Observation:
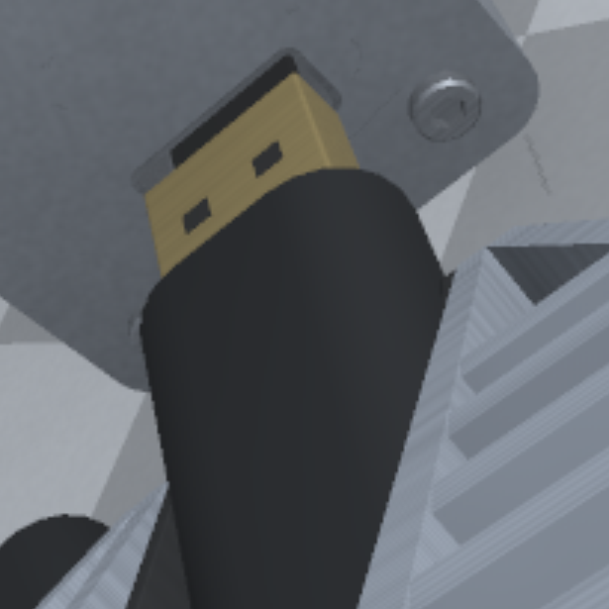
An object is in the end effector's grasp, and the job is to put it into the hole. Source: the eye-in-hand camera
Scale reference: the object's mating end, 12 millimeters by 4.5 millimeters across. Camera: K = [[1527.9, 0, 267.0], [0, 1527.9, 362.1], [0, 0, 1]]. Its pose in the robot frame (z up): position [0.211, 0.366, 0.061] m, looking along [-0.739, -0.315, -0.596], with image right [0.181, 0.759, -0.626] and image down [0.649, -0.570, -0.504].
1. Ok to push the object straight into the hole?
Yes. It's lined up and straight, so slide it straight in.

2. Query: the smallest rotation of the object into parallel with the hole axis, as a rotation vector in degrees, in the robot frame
[0, 0, 0]

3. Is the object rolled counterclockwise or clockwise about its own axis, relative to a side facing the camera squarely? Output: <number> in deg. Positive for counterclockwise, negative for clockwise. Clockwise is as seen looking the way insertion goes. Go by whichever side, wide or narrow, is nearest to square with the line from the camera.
26

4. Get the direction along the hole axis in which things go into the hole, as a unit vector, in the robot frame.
[-1.00, 0.00, 0.00]

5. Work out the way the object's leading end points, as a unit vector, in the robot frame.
[-1.00, 0.00, 0.00]
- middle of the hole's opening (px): (235, 140)
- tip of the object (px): (240, 155)
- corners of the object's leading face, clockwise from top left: (141, 194), (293, 69), (340, 115), (190, 235)
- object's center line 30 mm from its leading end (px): (350, 519)
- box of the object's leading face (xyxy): [141, 69, 340, 235]
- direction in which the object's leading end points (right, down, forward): [-0.18, -0.65, 0.74]
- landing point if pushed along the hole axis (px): (235, 140)
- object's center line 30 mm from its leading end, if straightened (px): (351, 519)
